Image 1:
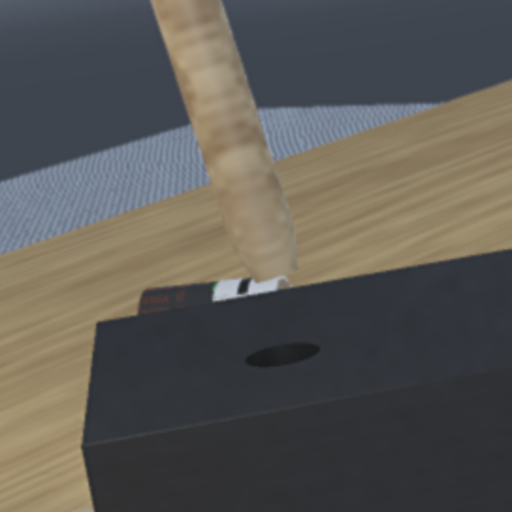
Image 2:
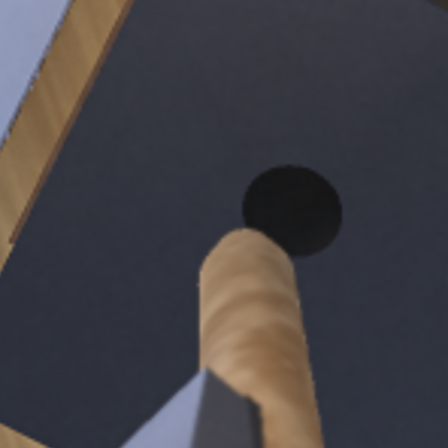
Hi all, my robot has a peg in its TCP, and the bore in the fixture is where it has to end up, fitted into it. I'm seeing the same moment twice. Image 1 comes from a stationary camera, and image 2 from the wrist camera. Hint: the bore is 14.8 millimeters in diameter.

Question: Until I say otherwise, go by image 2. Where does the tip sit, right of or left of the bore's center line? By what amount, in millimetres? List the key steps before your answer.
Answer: Tip at (245, 257), bore at (292, 212)
Gap along the axis ≈ 16.3 mm
Pushed straight in, it lands at (264, 206)
Its miss has a component of 28.5 px left
Scale that way ≈ 6.89 px/mm
Offset = 28.5 / 6.89 = 4.1 mm
Answer: 4.1 mm left
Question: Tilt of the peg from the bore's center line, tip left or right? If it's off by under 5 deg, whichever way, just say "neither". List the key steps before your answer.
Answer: Tip at (245, 257)
30 mm back along its center line: (254, 366)
If it were straight, that would be at (199, 378)
The difference has a component of 47.7 px right
At about 8.86 px/mm, that's 47.7 / 8.86 = 5.4 mm
Its rear end leans asin(5.4 / 30) = 10° that way, so its tip points left
Answer: left
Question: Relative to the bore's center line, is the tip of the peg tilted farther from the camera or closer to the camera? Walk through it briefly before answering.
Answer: Tip at (245, 257)
30 mm back along its center line: (254, 366)
If it were straight, that would be at (199, 378)
The difference has a component of 26.2 px closer to the camera
At about 7.62 px/mm, that's 26.2 / 7.62 = 3.4 mm
Its rear end leans asin(3.4 / 30) = 7° that way, so its tip points farther from the camera
Answer: farther
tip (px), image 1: (276, 276)
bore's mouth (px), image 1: (282, 354)
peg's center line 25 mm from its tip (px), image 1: (234, 148)
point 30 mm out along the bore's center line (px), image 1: (256, 202)
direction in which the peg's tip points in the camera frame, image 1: [0.30, 0.95, 0.09]
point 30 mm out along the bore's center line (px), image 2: (258, 314)
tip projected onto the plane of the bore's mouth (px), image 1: (290, 359)
